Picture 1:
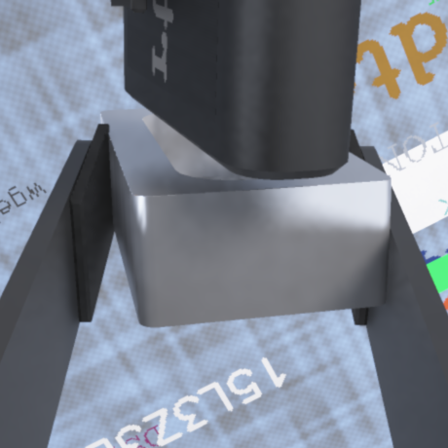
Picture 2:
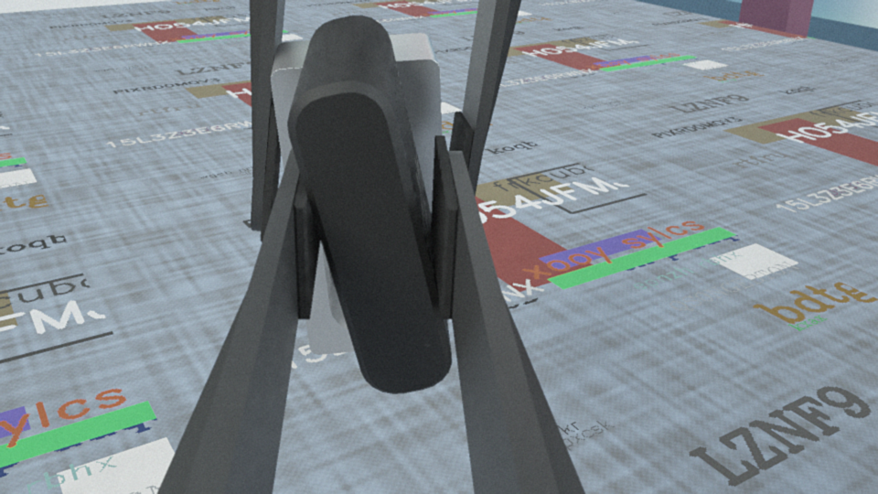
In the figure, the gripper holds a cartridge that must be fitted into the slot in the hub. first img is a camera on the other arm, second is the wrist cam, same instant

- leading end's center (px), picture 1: (219, 127)
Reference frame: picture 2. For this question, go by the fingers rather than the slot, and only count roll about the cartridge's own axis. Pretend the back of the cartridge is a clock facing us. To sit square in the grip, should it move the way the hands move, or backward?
It should move the way the hands move, 14°.
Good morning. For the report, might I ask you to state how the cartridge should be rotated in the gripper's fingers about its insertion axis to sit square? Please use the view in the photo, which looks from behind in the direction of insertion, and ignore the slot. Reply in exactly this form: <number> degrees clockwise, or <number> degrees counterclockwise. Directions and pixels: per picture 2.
14 degrees clockwise
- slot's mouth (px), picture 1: (220, 137)
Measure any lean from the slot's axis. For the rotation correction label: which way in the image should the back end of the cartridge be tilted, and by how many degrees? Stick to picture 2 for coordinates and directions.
Right, 3°
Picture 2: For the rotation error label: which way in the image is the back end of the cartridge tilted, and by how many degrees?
Left, 3°
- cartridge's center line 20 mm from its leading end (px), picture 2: (376, 197)
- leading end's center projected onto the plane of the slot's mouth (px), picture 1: (220, 162)
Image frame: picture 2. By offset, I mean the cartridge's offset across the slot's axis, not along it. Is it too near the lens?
Yes
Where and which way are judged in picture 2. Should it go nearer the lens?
No
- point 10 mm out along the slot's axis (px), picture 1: (218, 70)
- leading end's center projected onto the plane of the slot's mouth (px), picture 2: (376, 143)
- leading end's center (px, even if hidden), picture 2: (377, 153)
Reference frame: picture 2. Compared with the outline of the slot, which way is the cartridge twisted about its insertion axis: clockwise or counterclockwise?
It's twisted counterclockwise.
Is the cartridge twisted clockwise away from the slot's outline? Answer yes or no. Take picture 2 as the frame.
No
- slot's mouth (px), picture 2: (366, 221)
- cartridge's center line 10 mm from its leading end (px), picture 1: (222, 49)
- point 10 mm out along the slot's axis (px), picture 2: (368, 247)
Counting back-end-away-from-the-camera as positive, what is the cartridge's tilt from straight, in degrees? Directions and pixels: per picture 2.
-3 degrees
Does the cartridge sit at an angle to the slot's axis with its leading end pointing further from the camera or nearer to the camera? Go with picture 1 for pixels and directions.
further
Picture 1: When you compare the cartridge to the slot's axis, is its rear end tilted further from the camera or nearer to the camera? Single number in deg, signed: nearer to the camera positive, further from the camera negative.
3
